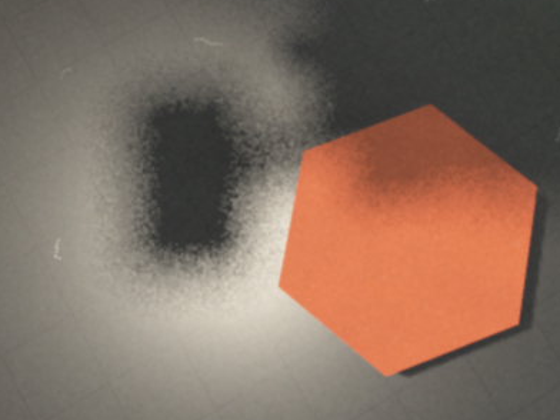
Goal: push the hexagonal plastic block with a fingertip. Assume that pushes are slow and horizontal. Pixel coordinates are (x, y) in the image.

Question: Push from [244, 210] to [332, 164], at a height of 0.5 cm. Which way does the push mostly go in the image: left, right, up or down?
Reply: right

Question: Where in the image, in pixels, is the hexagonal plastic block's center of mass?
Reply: [410, 239]

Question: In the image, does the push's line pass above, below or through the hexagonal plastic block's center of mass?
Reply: Above it

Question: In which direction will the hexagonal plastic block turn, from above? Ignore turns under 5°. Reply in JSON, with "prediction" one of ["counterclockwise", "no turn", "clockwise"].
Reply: {"prediction": "clockwise"}
